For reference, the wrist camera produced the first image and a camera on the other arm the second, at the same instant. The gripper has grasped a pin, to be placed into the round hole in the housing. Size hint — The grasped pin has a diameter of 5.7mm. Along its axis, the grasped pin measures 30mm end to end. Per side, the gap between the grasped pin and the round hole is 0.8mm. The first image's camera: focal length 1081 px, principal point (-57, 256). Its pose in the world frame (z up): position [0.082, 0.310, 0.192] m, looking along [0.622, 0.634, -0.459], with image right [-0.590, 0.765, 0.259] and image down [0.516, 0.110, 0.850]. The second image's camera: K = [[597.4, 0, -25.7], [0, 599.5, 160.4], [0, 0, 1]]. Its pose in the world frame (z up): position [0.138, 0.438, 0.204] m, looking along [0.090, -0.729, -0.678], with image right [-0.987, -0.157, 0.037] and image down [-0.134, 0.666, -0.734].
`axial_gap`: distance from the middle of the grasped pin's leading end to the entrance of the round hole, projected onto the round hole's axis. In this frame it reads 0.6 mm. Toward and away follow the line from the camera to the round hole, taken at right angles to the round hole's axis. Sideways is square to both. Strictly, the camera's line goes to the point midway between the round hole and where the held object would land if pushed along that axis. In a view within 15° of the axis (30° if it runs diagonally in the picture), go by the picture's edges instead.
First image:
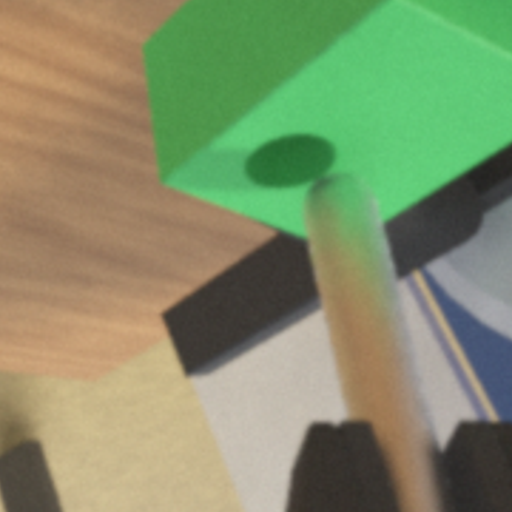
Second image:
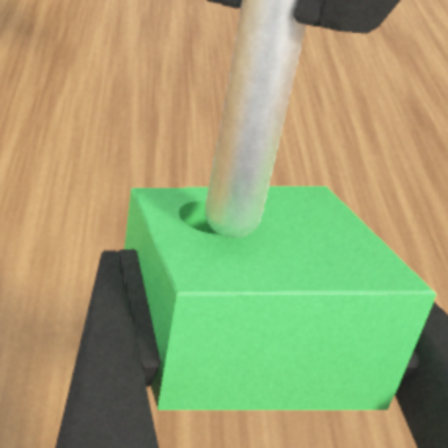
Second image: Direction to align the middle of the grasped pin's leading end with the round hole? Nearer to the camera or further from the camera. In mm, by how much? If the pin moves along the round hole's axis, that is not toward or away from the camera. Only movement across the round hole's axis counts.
4 mm further
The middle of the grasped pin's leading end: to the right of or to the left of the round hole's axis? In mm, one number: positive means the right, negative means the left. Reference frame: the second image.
2
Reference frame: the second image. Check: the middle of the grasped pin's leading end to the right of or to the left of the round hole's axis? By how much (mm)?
2 mm right
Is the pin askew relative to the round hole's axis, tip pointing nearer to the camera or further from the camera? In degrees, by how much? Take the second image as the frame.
0 degrees
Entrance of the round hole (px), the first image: (290, 161)
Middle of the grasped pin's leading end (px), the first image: (332, 180)
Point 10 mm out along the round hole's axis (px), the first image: (312, 265)
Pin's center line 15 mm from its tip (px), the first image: (370, 341)
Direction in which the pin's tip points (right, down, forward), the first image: [0.01, -0.84, 0.54]
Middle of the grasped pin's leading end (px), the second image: (228, 233)
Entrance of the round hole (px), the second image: (211, 216)
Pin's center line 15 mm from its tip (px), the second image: (254, 105)
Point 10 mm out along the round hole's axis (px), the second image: (225, 138)
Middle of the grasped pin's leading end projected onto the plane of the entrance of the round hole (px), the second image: (227, 237)
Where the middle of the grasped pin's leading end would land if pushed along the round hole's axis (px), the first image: (331, 174)
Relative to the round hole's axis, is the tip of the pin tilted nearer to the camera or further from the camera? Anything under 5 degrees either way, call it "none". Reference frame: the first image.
none
